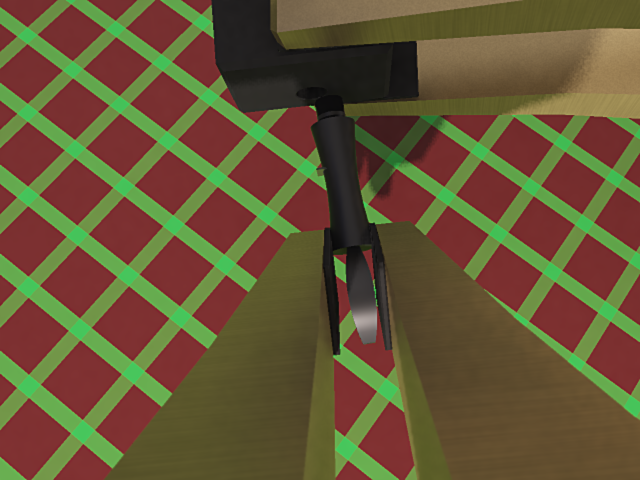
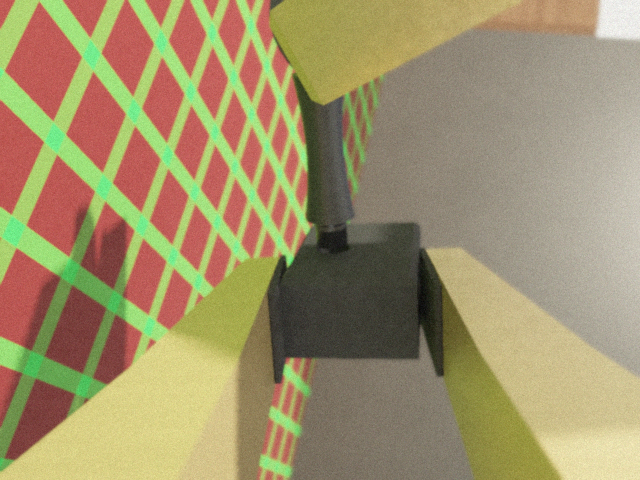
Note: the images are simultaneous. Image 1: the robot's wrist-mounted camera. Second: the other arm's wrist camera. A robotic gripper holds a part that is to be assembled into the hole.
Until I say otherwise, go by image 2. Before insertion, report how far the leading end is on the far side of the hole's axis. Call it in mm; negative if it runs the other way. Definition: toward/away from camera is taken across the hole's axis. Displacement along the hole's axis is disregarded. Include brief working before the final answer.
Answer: Image 2: leading end at [332, 243], hole at [333, 247]
Image 1: leading end at [328, 100], hole at [311, 93]
Let g be the gap along the axis, d the offset away from image 2's camera, and s the offset to the right in image 2
s ≈ -0.2 mm
In image 2 it looks 0.8 mm out along the axis: 0.94 g + 0.33 d = 0.8
In image 1 it looks 3.5 mm across the axis (right is positive): -0.98 d - 0.2 s = 3.5
Solving: g = 2.1 mm, d = -3.5 mm
Answer: -3.5
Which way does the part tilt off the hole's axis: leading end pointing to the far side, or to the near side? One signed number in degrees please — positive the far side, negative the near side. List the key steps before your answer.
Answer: If it were straight, the part would be seen about 71° from end-on
It's seen about 68° from end-on
Its tail end leans 71 - 68 = 3° to the near side, so its leading end points to the far side
Answer: 3
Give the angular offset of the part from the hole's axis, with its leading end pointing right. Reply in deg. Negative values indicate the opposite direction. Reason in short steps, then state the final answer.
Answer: Leading end at [332, 243]
20 mm back along its center line: [324, 145]
If it were straight, that would be at [325, 144]
The difference has a component of 0.9 px left
At about 5.27 px/mm, that's 0.9 / 5.27 = 0.2 mm
Its tail end leans asin(0.2 / 20) = 1° that way, so its leading end points right
Answer: 1
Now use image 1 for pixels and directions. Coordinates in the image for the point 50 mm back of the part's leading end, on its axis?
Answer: [366, 327]
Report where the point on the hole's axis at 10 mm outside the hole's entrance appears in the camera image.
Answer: [315, 136]
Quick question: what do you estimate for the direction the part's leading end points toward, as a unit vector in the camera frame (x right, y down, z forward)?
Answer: [-0.16, -0.97, 0.19]
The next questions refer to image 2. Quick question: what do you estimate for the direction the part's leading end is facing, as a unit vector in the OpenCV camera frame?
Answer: [0.08, 0.93, 0.36]
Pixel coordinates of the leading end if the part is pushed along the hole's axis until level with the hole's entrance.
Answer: [333, 253]
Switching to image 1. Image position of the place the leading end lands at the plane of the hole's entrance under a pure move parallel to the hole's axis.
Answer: [327, 91]
